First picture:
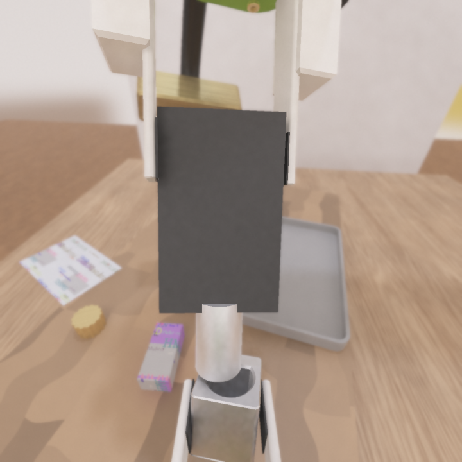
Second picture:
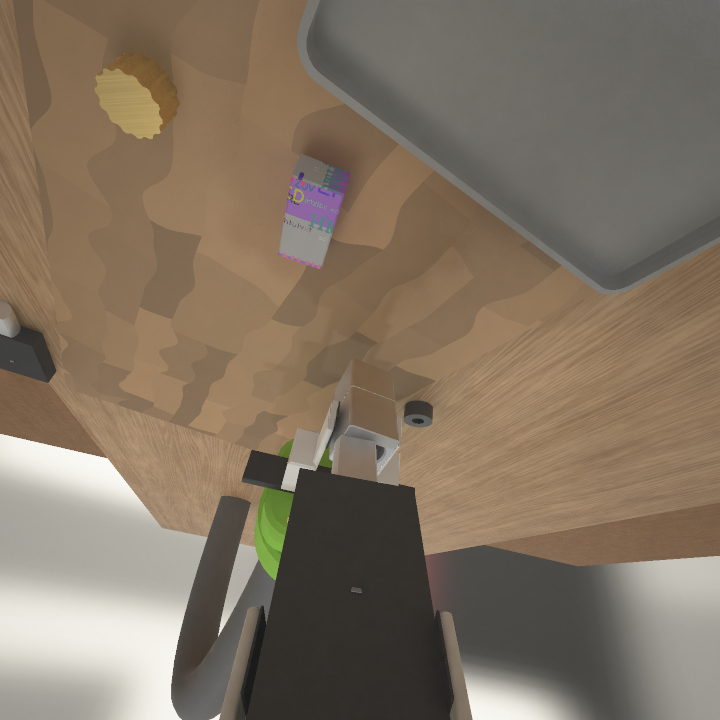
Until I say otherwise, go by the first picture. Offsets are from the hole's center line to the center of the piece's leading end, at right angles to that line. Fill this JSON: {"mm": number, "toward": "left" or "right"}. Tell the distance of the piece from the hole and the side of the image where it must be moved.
{"mm": 4.2, "toward": "right"}
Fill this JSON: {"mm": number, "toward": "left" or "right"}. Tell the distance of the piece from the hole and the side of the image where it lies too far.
{"mm": 4.2, "toward": "left"}
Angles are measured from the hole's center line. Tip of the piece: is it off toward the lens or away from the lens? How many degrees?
Toward the lens, 7°
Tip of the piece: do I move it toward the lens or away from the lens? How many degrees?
Away from the lens, 7°
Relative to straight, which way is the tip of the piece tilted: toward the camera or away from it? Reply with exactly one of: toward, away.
toward
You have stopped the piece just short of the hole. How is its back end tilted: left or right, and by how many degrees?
Left, 2°
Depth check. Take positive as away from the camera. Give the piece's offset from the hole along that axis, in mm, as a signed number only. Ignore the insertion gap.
+2.3
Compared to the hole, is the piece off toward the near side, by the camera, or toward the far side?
Toward the far side, 2.3 mm.
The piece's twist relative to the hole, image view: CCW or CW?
CCW
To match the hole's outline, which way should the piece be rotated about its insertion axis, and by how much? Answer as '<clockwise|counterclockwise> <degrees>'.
clockwise 12
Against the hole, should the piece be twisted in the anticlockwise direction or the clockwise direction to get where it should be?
clockwise
